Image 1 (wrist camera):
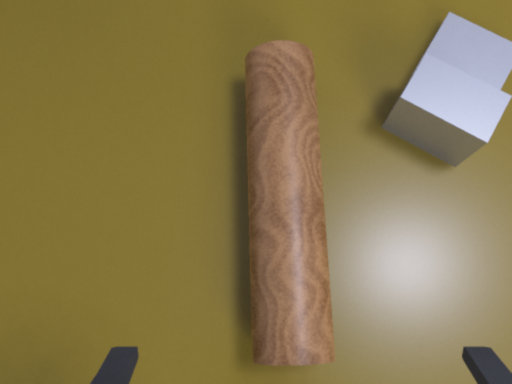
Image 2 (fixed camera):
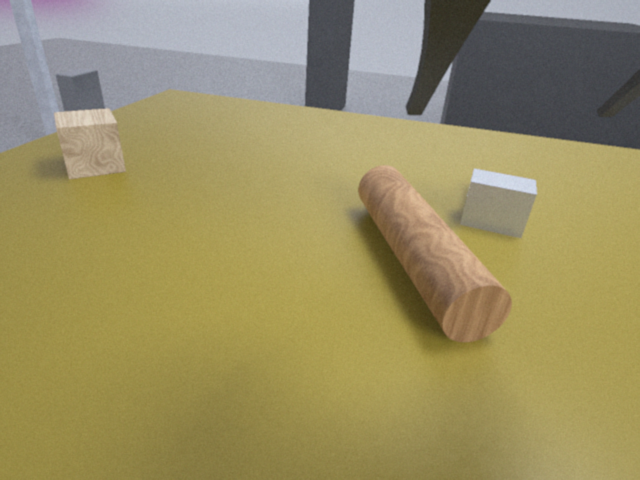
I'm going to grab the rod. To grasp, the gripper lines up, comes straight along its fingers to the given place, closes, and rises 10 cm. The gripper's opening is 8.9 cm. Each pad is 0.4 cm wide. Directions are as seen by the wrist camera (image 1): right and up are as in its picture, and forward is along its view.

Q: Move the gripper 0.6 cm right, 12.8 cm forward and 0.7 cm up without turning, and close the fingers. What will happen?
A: It's held firmly, and lifts cleanly.
